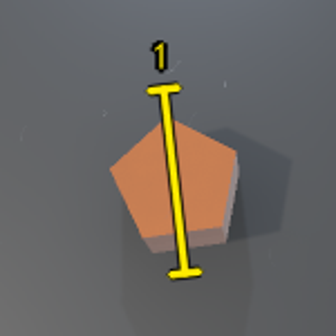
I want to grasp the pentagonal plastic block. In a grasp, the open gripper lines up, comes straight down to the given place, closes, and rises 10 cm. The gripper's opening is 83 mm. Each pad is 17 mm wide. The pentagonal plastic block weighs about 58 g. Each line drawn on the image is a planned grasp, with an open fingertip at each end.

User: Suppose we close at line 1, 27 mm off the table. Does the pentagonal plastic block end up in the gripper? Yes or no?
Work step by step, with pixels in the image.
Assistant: Open fingertips: (163, 89) and (185, 273)
Way in: clear.
The fingers overlap it by 7 mm from their tips.
Width at the pads: 51 mm
Once gripped, the pads press on it head-on.
Weight: about 58 g
Center of mass: (179, 189), 1 mm horizontally from the middle of where it's gripped
The pads can hold that.
Answer: Yes
